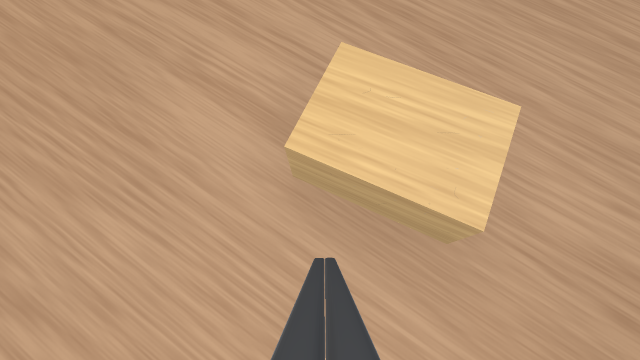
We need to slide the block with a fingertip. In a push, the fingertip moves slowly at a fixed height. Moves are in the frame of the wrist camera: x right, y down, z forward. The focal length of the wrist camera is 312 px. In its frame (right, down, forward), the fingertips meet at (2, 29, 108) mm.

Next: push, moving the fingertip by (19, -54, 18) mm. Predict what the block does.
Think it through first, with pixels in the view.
The push goes from (324, 264) to (370, 119).
In the view, it goes mostly up.
The center of mass is at (395, 145). Projected to the push's height, it's at (401, 133).
The push's line passes left of the center of mass.
Pushing up, left of the center of mass, turns it clockwise.
Answer: It slides, and turns clockwise by about 25° (seen from above).

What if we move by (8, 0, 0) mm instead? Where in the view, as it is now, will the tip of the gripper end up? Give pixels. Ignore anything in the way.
(346, 264)

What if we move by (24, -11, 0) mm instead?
(394, 231)

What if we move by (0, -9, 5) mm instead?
(324, 237)

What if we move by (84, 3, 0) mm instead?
(567, 273)

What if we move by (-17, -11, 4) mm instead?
(277, 230)
